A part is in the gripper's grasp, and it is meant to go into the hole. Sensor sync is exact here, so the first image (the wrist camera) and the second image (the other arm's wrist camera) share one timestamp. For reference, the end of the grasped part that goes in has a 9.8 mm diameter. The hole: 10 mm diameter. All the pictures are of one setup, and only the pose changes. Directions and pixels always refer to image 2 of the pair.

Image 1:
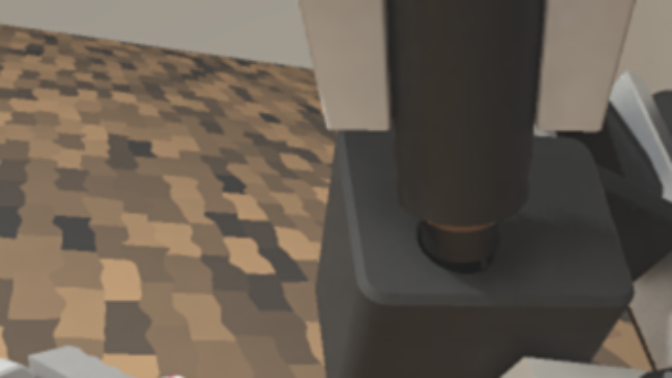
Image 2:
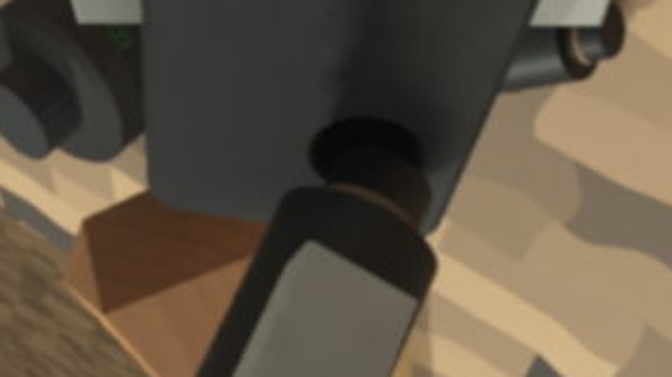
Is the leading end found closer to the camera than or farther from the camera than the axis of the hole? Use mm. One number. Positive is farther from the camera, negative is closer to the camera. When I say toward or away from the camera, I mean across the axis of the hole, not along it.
0.7
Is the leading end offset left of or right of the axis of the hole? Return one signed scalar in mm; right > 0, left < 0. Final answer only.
2.0
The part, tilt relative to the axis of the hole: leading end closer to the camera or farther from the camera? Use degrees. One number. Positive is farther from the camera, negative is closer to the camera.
-7

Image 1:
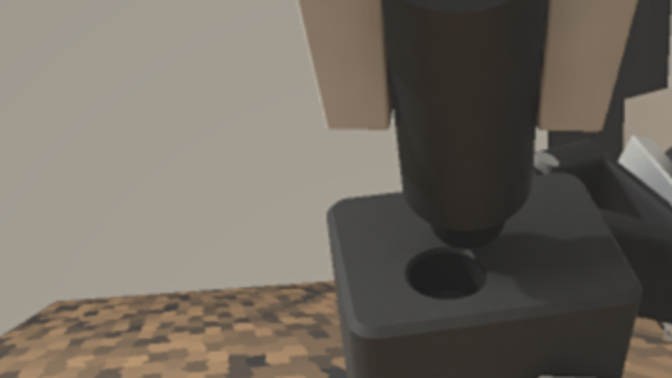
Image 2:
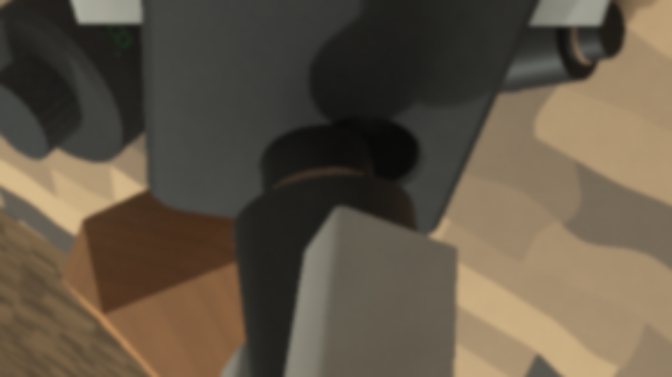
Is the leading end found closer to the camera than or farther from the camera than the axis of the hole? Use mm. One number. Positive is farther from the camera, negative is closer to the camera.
-4.2
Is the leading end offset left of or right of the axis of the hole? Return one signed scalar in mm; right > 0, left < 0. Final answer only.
-4.7
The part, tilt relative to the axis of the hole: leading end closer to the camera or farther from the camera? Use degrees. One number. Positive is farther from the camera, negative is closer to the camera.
-6

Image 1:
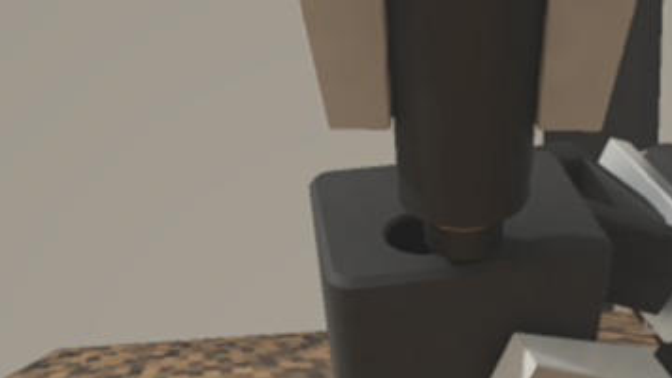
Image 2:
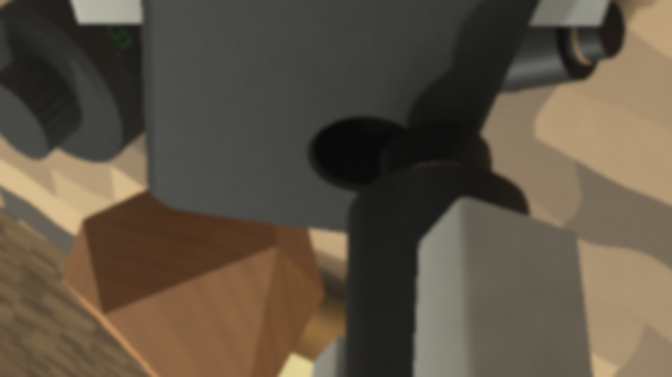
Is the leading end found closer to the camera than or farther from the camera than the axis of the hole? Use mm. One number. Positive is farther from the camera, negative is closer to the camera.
-2.9
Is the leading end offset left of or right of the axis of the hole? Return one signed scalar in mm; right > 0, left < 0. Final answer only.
6.3
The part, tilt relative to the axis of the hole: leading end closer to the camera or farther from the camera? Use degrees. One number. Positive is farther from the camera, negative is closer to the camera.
-2

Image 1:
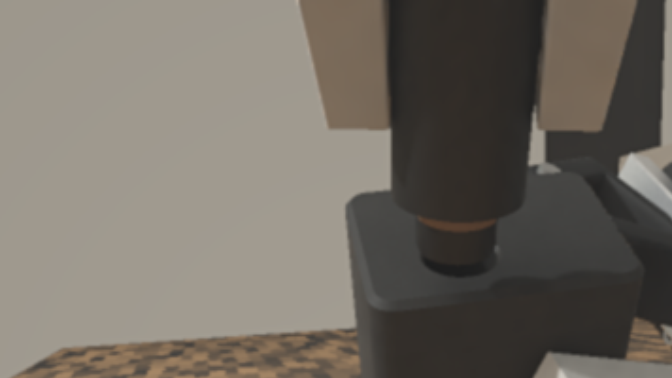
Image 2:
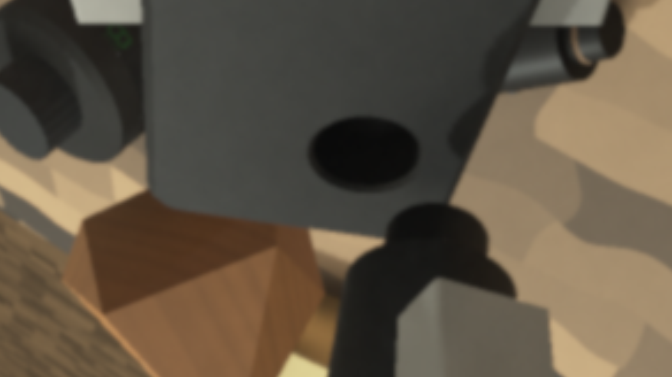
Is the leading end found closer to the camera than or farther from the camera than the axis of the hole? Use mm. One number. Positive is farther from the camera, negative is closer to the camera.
3.7
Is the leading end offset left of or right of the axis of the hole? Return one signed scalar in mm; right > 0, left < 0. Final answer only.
7.1
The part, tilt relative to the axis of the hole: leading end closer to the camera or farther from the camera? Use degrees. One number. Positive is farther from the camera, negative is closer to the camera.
4

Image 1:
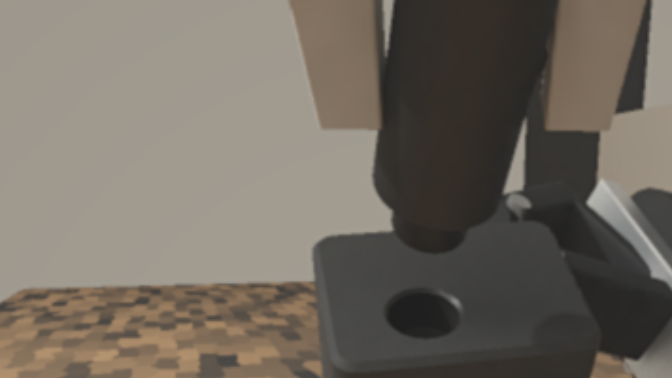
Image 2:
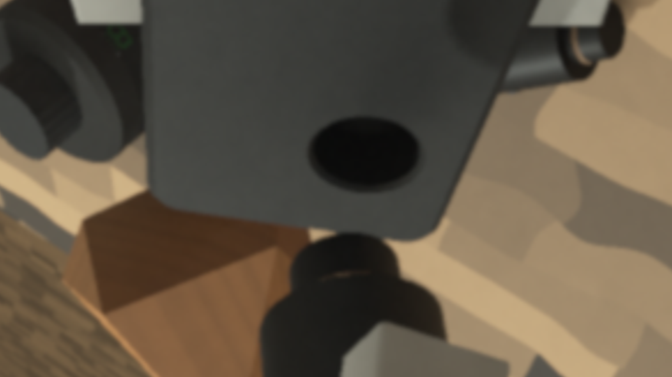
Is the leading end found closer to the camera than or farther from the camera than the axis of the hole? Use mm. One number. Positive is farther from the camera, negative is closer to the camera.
-0.6
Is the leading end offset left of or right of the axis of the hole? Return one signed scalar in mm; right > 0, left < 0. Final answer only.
-1.3
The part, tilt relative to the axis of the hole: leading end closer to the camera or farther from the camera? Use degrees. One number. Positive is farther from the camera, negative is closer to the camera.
4

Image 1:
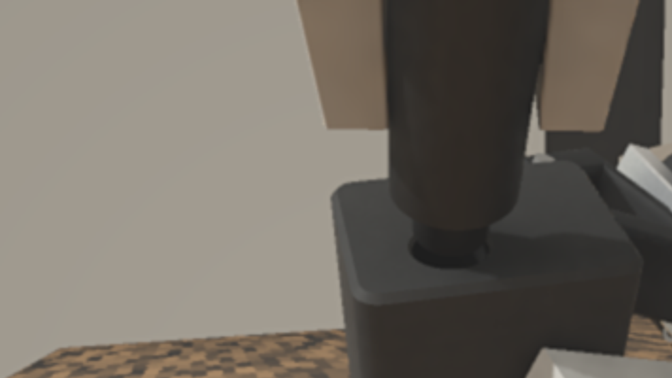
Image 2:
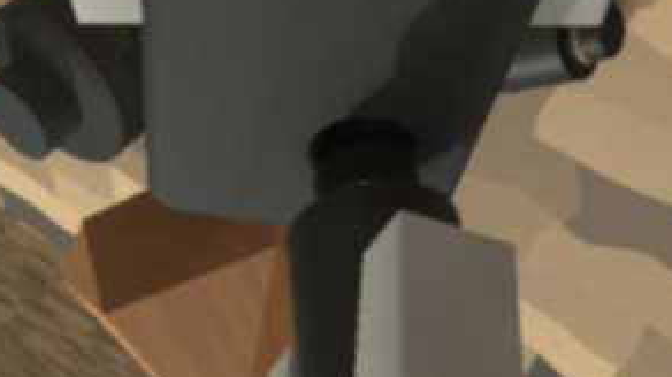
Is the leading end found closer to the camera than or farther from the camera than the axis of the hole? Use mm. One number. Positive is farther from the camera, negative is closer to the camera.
0.0
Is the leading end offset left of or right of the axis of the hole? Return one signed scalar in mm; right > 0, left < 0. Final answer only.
0.0
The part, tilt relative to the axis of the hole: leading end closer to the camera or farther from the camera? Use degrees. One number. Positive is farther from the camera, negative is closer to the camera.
0
